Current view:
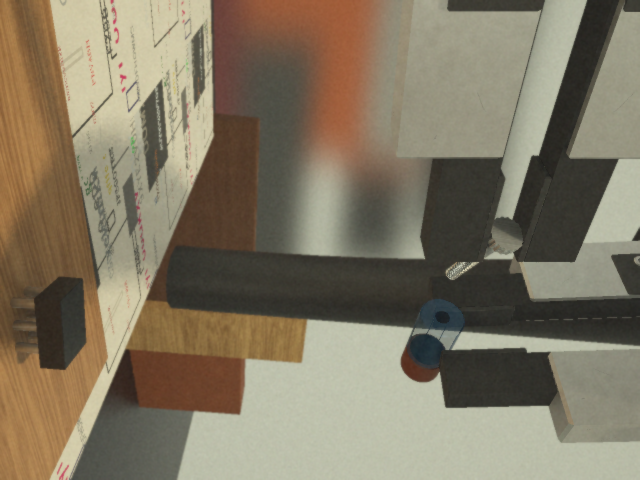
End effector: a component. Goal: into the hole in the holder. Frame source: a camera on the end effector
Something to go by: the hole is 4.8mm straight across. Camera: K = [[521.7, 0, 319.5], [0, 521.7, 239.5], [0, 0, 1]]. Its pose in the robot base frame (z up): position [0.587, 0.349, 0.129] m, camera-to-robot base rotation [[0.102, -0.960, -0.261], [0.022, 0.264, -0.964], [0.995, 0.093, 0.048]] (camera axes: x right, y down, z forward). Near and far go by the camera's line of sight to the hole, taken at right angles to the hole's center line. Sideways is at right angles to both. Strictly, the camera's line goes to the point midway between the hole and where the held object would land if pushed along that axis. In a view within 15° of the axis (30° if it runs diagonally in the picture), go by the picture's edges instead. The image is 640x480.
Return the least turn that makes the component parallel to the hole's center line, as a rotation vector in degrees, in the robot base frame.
[-6, 8, -17]
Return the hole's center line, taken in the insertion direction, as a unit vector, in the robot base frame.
[-0.83, -0.56, 0.01]
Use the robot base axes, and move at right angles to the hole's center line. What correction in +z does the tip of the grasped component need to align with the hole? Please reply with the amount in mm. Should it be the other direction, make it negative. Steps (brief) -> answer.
Move right ≈ 3.2 mm, along [-0.24, 0.37, 0.90]
Move away from the camera ≈ -6.2 mm, along [0.51, -0.74, 0.44]
z: 3.2 × 0.9 + -6.2 × 0.44 = 0.2 mm
Final answer: 0.2
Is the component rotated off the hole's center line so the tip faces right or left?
Left
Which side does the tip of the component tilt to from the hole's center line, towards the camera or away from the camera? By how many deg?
Away, 11°
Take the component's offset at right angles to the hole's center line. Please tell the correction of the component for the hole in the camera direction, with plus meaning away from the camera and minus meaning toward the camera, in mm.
-6.2 mm
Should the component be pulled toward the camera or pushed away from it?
pulled
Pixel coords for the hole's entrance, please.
(442,317)
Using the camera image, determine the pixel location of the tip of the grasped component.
(451,273)
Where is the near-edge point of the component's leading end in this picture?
(448,278)
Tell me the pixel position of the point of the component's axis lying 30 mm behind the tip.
(503,235)
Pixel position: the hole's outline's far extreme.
(445,311)
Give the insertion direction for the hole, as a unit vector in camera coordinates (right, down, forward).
[-0.08, 0.65, 0.75]
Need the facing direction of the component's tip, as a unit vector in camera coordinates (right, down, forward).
[-0.23, 0.39, 0.89]
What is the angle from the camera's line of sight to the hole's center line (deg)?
37°
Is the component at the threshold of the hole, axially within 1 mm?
No
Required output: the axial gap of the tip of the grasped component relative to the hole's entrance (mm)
13.8 mm
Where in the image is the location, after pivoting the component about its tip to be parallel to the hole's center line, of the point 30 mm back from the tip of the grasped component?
(481,206)
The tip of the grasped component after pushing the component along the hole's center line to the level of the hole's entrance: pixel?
(439,299)
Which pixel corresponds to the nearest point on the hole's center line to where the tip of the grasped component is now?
(454,292)
